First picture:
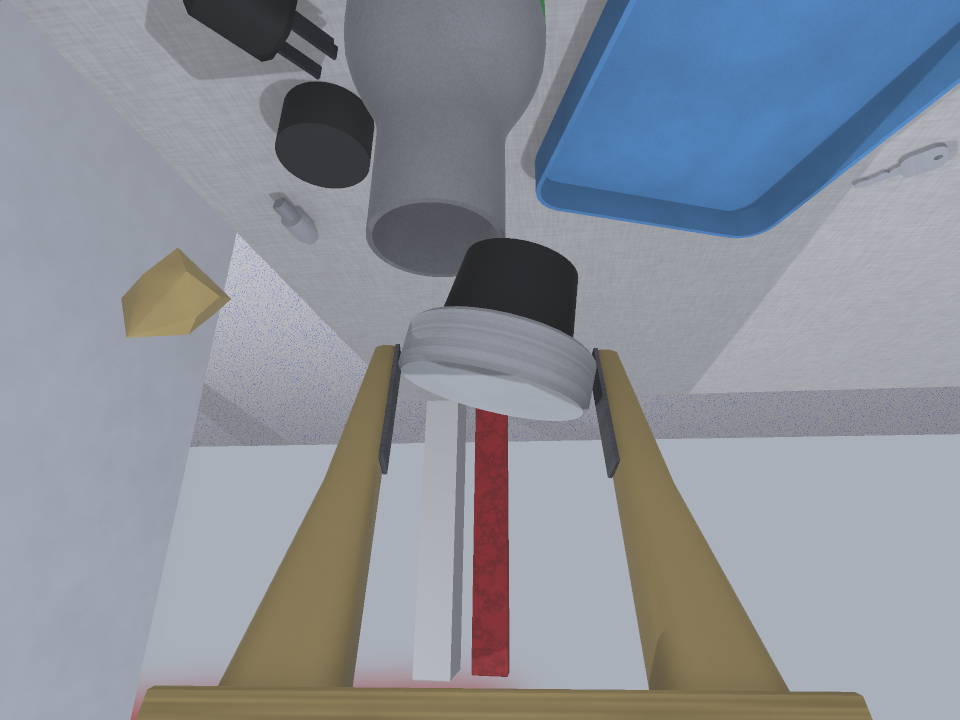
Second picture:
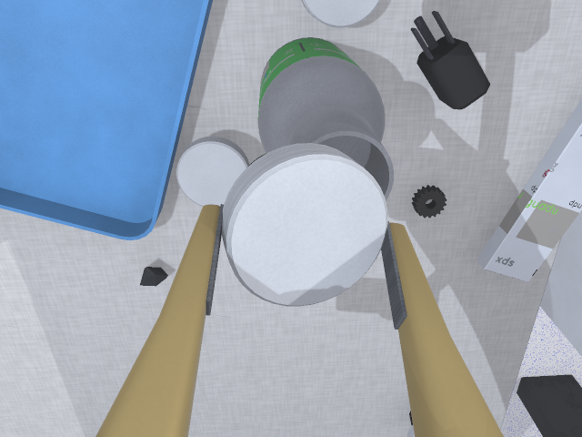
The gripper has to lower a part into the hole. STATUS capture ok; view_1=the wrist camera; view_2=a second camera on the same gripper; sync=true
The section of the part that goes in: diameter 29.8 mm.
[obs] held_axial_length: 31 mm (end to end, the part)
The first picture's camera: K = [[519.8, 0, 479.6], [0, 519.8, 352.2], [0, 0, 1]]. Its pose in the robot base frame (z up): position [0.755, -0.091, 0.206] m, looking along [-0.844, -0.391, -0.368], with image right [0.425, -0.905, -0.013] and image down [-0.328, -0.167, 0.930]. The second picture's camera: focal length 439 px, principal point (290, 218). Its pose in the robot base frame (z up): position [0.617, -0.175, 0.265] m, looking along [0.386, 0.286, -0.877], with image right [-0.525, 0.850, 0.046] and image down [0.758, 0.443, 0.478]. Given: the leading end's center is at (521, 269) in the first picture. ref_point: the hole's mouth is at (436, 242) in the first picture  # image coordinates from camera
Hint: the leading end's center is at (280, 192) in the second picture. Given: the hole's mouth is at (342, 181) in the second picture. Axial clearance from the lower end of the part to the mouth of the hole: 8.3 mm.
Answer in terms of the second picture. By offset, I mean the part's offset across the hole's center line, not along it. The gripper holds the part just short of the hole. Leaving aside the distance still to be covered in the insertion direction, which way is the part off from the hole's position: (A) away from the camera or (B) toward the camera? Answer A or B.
B

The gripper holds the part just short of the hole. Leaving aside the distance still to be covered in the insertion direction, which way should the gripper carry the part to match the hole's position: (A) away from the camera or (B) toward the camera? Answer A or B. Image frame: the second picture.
A

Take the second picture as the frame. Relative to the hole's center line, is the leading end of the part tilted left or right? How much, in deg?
Left, 14°
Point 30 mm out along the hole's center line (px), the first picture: (430, 358)
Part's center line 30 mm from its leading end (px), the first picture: (491, 391)
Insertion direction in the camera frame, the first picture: [0.01, -0.93, 0.37]
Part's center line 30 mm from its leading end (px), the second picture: (311, 236)
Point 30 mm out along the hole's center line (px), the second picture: (359, 227)
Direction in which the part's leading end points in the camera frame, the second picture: [-0.28, -0.42, 0.87]
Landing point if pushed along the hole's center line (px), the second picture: (279, 181)
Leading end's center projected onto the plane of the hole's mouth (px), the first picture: (520, 238)

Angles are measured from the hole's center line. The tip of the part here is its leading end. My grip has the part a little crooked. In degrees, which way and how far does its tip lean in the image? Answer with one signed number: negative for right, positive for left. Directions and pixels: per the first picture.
-13°

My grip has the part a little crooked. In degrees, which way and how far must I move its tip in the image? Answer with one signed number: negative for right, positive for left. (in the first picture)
13°
